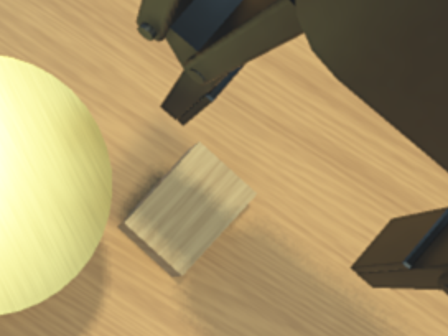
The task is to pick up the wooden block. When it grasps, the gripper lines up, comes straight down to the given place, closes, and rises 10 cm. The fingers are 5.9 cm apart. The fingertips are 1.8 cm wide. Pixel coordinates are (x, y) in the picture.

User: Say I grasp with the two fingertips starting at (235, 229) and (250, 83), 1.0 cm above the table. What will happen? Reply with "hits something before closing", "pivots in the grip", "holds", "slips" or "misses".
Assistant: hits something before closing
